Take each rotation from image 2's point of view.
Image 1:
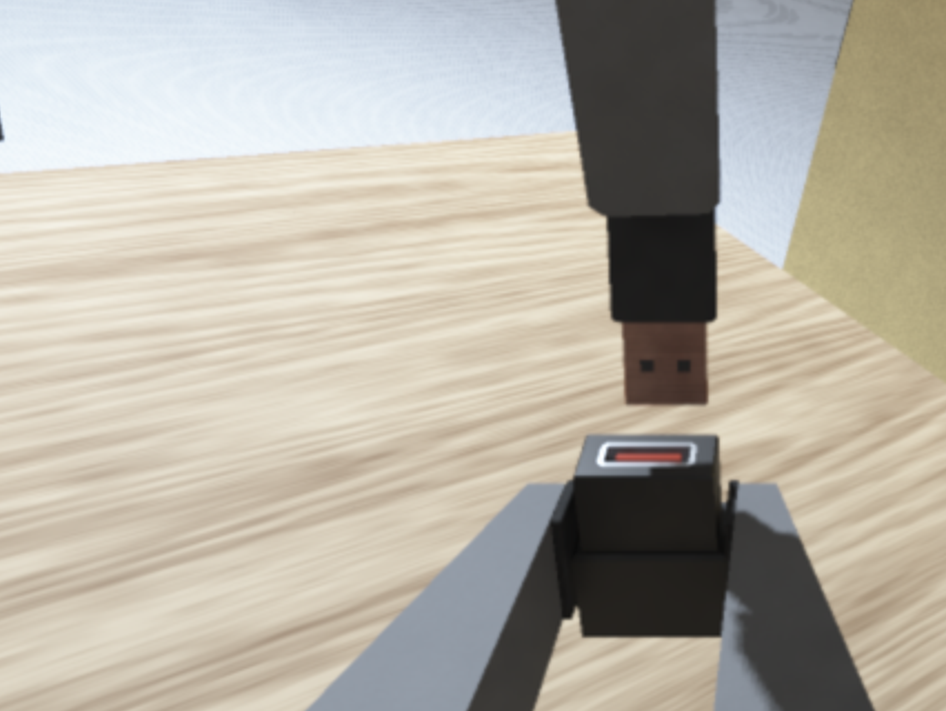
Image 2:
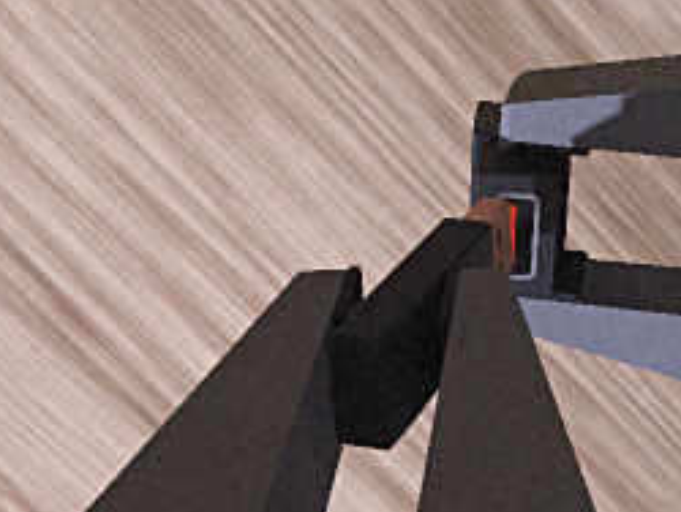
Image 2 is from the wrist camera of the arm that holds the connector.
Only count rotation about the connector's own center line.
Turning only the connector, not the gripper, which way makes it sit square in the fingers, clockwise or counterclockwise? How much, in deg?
0 deg
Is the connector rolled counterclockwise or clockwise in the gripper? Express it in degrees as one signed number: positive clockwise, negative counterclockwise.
0
